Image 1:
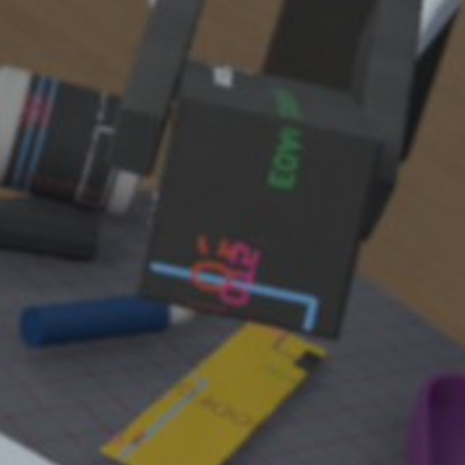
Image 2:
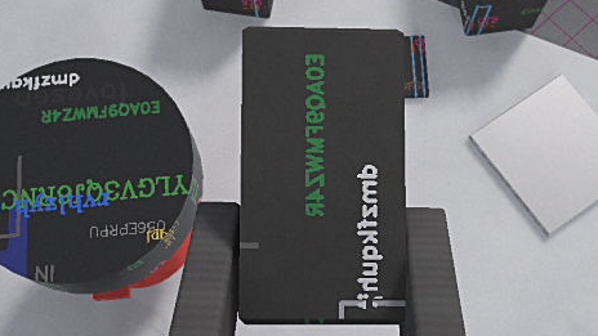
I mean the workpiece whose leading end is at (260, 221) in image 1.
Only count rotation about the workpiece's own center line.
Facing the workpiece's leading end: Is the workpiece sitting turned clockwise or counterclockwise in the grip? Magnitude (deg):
4° counterclockwise
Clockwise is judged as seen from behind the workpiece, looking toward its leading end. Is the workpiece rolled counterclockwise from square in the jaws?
No
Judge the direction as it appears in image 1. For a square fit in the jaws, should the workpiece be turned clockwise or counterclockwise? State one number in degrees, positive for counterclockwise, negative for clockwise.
-4
